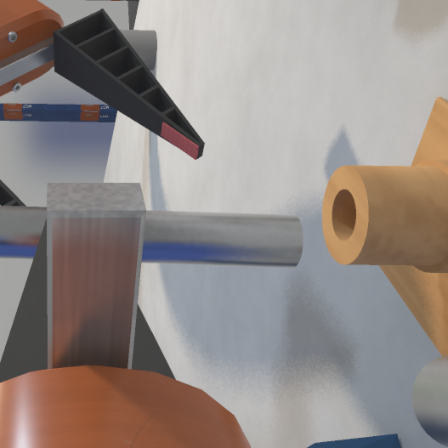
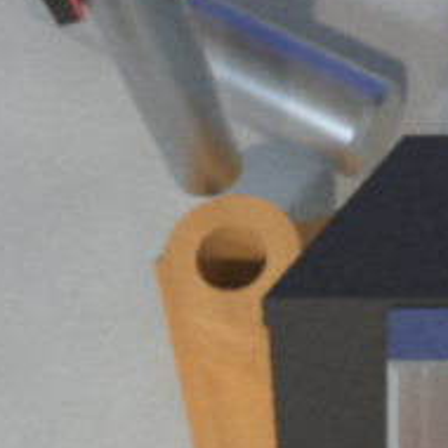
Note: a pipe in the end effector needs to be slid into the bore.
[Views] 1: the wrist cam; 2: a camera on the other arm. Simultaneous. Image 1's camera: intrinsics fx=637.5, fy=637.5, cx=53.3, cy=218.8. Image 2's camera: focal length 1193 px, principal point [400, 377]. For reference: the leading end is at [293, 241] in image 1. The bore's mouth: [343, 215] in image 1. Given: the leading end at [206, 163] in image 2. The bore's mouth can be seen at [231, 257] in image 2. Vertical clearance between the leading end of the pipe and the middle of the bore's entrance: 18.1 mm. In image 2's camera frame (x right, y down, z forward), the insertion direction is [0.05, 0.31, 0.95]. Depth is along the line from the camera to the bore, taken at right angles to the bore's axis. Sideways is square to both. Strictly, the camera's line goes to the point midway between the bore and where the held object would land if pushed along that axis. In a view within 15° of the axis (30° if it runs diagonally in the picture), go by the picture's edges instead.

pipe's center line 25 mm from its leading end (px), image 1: [200, 238]
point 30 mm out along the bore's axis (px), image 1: [239, 213]
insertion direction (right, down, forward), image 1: [1.00, 0.01, 0.01]
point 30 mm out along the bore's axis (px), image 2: [201, 189]
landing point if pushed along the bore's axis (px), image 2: [223, 205]
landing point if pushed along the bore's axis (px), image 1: [359, 242]
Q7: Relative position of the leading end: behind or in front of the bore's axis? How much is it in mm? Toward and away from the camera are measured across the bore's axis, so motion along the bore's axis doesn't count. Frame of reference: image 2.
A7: 12 mm behind
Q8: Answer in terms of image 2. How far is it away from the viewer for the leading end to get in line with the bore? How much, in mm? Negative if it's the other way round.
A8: -12
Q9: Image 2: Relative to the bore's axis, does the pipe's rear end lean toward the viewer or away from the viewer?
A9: toward
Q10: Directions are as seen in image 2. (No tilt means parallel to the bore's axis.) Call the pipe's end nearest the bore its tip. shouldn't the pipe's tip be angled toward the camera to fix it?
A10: yes
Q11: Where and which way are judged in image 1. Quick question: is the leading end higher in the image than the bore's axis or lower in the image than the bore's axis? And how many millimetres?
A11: 7 mm lower
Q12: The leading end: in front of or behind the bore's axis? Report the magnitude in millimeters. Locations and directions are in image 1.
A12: 9 mm in front
